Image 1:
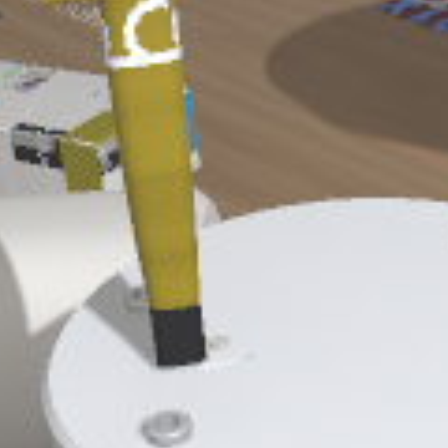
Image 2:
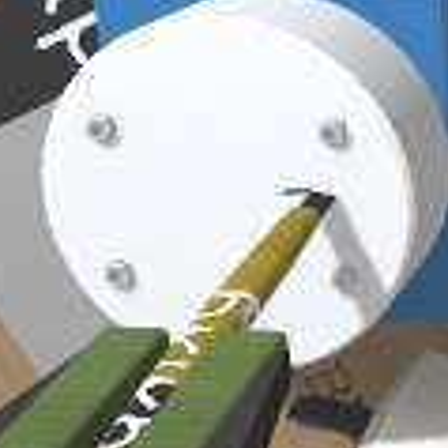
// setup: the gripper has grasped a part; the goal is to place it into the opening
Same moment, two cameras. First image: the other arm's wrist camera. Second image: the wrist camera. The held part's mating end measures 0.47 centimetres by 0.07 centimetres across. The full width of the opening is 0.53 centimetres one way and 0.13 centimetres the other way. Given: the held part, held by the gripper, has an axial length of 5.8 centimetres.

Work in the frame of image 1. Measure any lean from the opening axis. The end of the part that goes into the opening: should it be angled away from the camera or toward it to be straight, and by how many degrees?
Away from the camera, 10°

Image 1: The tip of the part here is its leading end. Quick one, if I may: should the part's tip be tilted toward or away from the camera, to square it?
Away

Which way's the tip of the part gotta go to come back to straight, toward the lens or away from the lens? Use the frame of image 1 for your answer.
Away

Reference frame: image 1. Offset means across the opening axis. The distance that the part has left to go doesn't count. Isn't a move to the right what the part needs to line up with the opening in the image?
Yes

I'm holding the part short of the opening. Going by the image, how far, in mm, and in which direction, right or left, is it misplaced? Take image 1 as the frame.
3.8 mm, left

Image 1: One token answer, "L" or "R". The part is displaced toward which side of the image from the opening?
L
